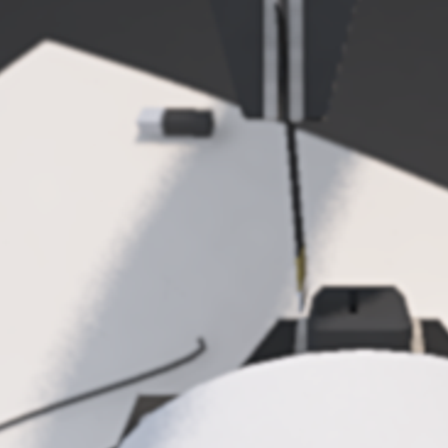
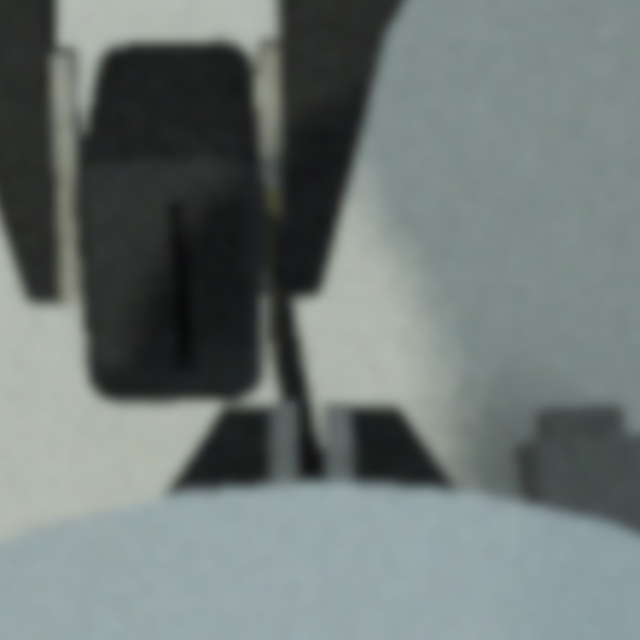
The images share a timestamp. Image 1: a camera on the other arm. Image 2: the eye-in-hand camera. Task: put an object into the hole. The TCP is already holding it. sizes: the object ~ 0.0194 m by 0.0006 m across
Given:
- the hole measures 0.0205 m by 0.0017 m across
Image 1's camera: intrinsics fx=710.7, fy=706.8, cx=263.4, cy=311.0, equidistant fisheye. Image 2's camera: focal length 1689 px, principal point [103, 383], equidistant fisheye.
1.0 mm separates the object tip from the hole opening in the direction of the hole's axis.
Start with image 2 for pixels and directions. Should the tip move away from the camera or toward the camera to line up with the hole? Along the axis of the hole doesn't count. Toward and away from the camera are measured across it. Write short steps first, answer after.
Image 2: tip at [268, 251], hole at [182, 289]
Image 1: tip at [304, 301], hole at [352, 300]
Let g be the gap along the axis, d the offset away from image 2's camera, and s the offset to the right in image 2
s ≈ 9.1 mm
In image 2 it looks -4.4 mm out along the axis: 0.47 g + 0.88 d - 0.05 s = -4.4
In image 1 it looks -0.2 mm out along the axis: 0.97 g + 0.25 d + 0.01 s = -0.2
Solving: g = 1.0 mm, d = -5.0 mm
Answer: Away
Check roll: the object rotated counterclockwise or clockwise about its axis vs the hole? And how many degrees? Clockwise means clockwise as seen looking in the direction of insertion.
0°
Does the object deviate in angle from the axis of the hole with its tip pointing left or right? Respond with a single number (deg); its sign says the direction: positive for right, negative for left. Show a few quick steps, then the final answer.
Tip at [268, 251]
30 mm back along its center line: [295, 410]
If it were straight, that would be at [277, 402]
The difference has a component of 18.5 px right
At about 11.2 px/mm, that's 18.5 / 11.2 = 1.7 mm
Its rear end leans asin(1.7 / 30) = 3° that way, so its tip points left
Answer: -3
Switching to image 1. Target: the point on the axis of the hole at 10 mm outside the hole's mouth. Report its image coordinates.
[352, 250]
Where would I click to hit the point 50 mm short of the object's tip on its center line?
[283, 38]
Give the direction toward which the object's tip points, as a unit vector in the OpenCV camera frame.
[0.09, 0.97, 0.23]
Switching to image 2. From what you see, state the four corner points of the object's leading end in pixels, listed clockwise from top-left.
[264, 170], [270, 169], [272, 329], [267, 329]
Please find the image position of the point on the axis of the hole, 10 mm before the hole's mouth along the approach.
[180, 336]
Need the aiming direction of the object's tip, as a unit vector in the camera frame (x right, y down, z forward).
[0.00, -0.54, 0.84]
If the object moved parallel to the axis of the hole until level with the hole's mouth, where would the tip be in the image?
[268, 247]
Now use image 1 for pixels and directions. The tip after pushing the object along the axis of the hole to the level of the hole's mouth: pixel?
[304, 306]
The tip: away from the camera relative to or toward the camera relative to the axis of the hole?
Toward
